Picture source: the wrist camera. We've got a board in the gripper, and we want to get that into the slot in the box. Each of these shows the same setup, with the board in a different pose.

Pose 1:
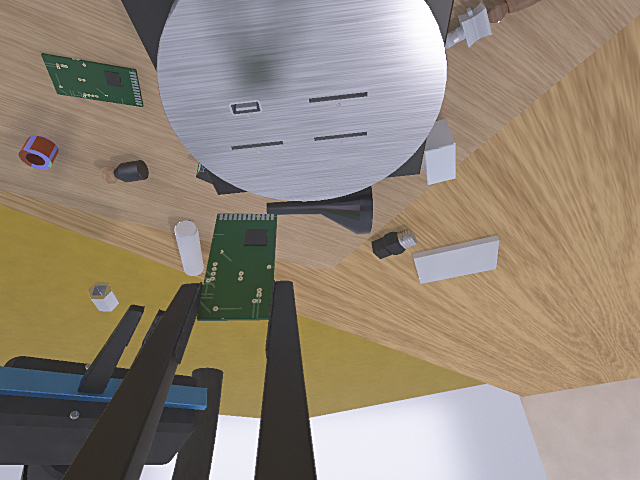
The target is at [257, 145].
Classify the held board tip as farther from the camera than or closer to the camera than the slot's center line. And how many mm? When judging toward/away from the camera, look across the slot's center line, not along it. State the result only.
Farther, 1 mm

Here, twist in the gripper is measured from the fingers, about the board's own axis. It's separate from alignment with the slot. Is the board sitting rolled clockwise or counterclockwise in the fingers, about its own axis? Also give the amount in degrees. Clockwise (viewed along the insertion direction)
Clockwise, 2°

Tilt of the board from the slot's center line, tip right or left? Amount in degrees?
Right, 2°
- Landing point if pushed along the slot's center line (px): [252, 145]

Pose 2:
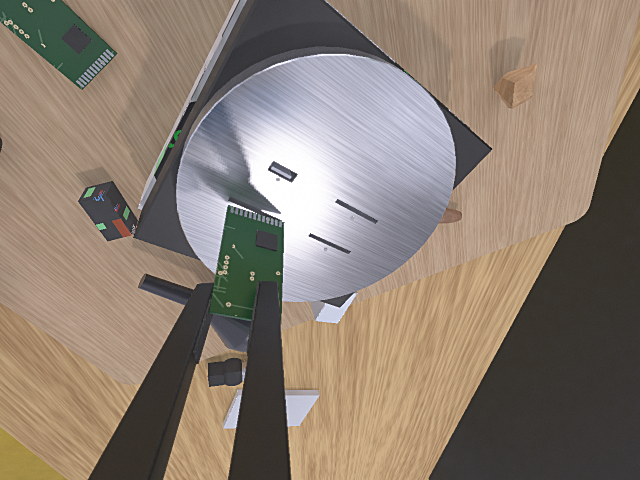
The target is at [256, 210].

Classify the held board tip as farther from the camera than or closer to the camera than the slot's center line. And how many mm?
0 mm

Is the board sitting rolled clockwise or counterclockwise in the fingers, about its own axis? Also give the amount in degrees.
Clockwise, 27°

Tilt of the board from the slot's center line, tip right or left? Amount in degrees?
Right, 9°
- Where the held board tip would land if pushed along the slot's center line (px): [256, 210]

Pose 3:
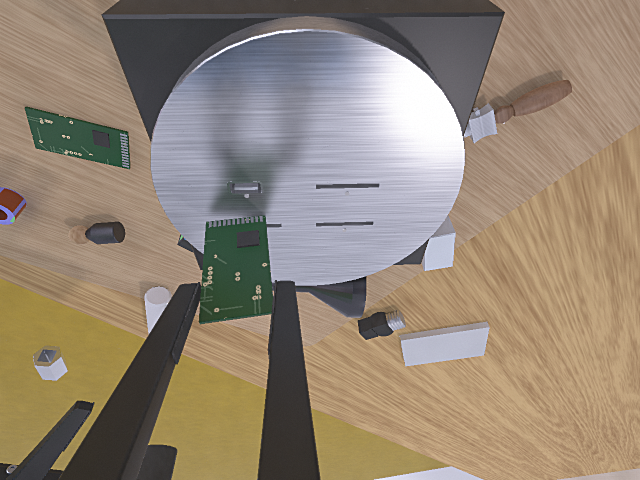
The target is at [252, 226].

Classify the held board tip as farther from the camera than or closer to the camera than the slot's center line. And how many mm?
Closer, 4 mm

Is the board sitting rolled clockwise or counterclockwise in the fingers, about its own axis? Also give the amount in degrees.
0°

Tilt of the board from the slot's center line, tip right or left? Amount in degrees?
Left, 7°
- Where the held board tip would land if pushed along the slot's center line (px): [236, 216]

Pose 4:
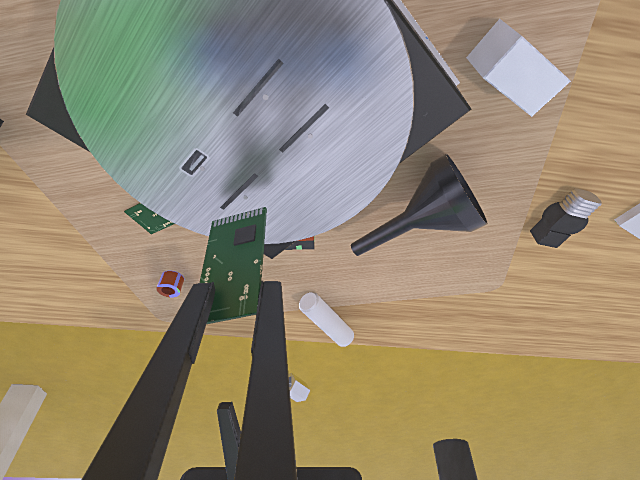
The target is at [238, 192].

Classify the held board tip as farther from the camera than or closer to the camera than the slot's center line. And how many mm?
Farther, 5 mm

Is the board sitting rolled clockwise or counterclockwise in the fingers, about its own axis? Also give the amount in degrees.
Counterclockwise, 19°

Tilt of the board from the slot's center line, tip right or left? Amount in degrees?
Left, 3°
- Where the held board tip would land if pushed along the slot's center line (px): [242, 201]
